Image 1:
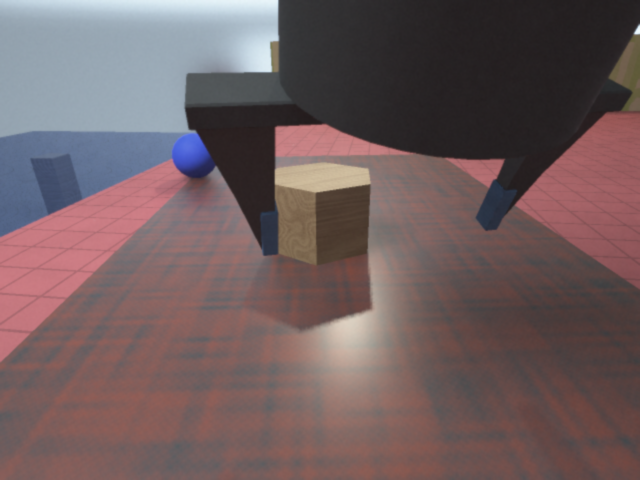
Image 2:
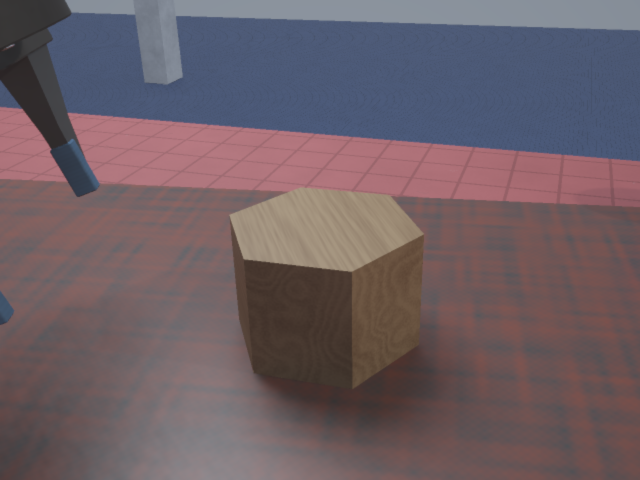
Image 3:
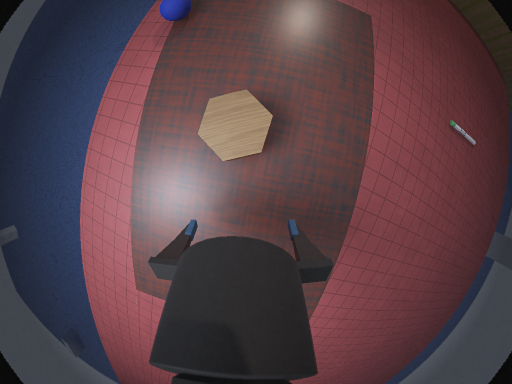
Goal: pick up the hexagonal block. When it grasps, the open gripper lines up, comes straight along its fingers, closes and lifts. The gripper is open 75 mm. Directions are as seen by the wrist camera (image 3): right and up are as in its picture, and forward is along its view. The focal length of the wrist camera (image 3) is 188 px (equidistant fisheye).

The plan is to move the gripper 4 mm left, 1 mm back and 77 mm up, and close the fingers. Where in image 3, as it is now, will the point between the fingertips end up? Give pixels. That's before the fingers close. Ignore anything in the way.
[236, 129]

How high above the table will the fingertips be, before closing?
25 mm

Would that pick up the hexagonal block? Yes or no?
Yes
